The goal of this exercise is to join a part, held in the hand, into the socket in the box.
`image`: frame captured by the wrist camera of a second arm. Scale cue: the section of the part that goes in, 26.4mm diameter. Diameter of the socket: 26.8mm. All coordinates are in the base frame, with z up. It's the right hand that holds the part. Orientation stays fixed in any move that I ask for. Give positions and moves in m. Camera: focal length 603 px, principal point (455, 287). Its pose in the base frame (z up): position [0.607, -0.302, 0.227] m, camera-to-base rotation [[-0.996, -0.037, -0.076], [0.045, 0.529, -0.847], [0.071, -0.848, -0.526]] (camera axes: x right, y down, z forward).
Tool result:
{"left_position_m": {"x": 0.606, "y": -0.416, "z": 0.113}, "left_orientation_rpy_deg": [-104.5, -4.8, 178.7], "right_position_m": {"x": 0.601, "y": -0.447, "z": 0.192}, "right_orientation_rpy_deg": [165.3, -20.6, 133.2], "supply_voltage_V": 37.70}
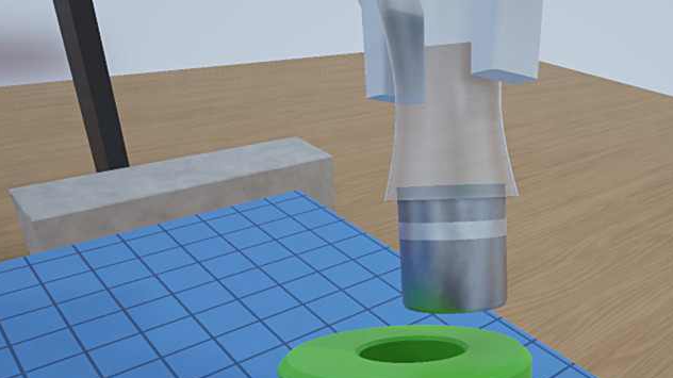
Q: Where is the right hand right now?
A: {"x": 0.601, "y": -0.447, "z": 0.192}
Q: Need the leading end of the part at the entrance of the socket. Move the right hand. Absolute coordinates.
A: {"x": 0.611, "y": -0.443, "z": 0.181}
